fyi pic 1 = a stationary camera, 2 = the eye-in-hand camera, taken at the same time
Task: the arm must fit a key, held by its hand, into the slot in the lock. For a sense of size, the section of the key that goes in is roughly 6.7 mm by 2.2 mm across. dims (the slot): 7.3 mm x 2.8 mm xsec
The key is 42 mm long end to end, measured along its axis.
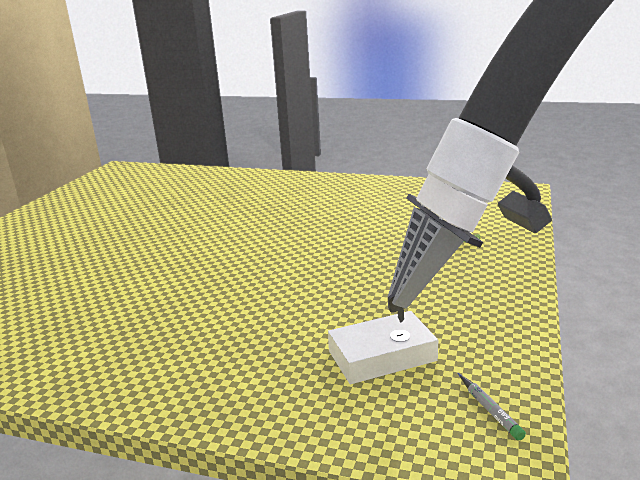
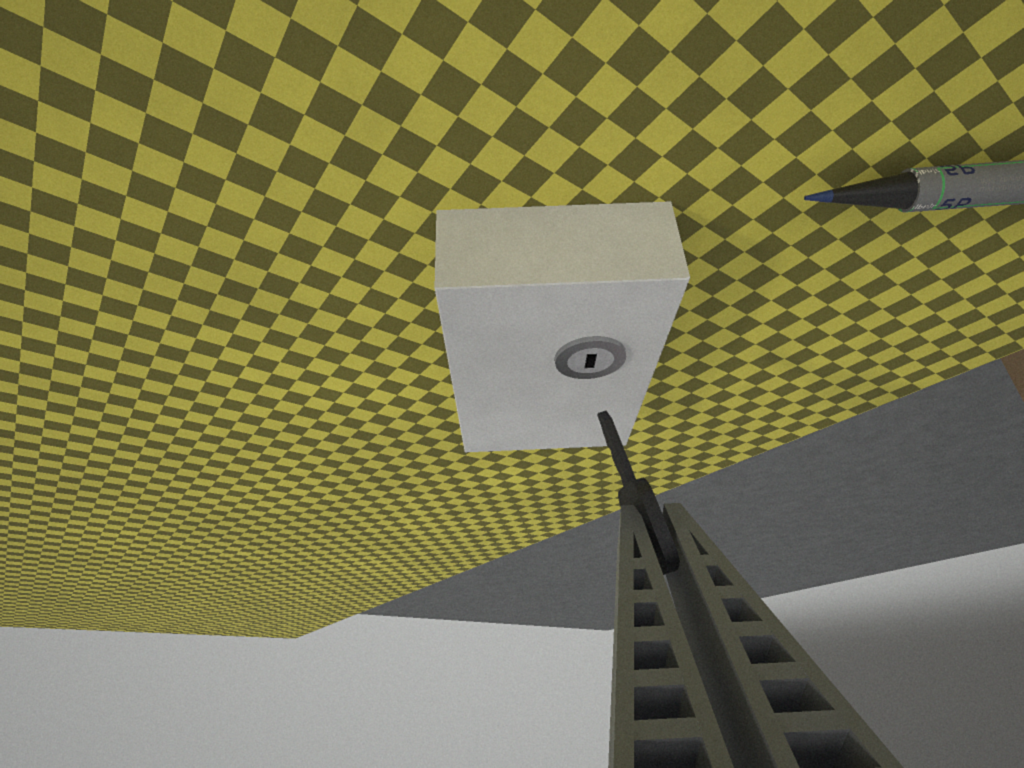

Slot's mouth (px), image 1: x=400, y=335
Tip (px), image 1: x=400, y=321
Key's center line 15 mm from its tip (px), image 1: x=400, y=311
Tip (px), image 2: x=601, y=412
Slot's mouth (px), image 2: x=590, y=361
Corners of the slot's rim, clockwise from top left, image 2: x=586, y=353, x=597, y=353, x=594, y=367, x=584, y=368
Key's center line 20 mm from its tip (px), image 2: x=630, y=485
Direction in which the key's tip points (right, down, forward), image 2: [-0.31, -0.90, 0.32]
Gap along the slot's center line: 16.1 mm
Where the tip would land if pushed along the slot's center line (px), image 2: x=594, y=360
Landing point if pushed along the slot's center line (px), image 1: x=400, y=335

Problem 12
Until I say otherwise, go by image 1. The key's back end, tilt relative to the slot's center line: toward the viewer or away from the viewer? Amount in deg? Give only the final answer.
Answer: 18.5° toward

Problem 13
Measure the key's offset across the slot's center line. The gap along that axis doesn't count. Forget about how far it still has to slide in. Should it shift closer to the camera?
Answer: No

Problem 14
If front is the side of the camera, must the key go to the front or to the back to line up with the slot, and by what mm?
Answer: To the back, 0.8 mm.

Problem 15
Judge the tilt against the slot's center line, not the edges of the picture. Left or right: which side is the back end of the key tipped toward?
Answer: Left

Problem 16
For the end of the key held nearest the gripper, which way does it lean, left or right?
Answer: left
